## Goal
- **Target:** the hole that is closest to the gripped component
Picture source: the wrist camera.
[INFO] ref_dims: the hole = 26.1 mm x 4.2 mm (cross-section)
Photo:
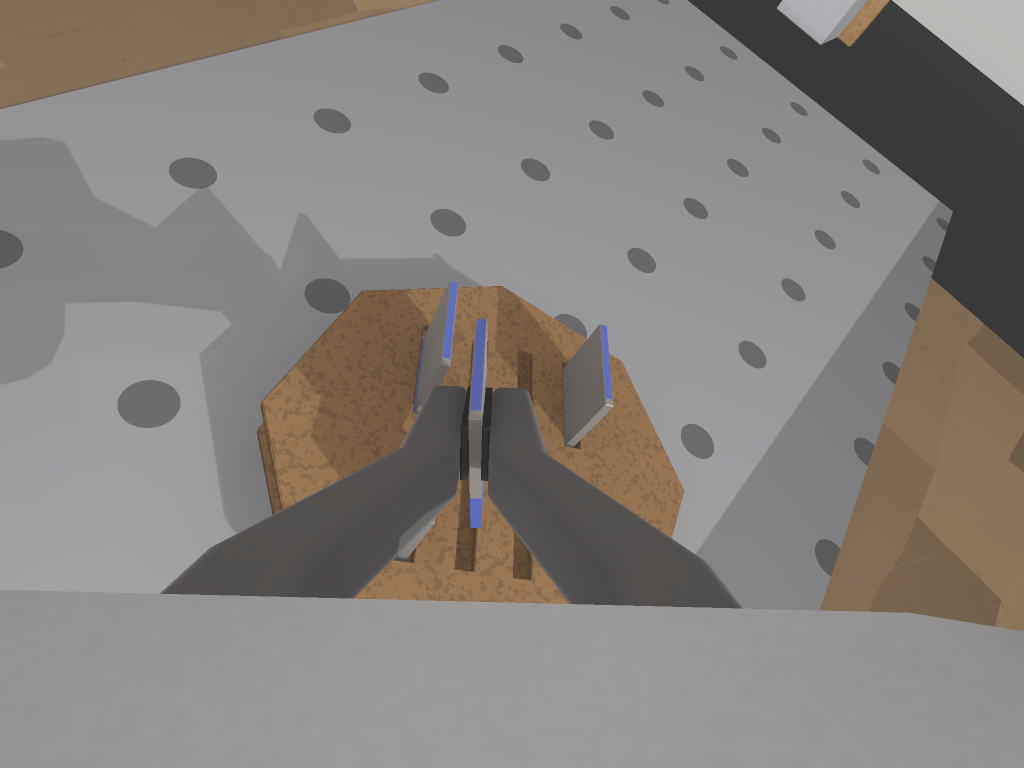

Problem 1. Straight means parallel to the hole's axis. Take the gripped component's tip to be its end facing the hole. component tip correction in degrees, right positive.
-19

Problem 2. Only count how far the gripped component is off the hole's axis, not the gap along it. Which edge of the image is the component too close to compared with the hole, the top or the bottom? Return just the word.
top

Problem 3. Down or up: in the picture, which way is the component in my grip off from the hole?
up

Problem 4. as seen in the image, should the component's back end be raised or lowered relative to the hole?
it should be lowered.

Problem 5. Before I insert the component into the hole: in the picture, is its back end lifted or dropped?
Lifted

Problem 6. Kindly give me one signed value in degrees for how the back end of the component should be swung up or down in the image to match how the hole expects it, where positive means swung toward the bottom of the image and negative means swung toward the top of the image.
+10°

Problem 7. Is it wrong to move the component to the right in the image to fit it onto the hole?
No
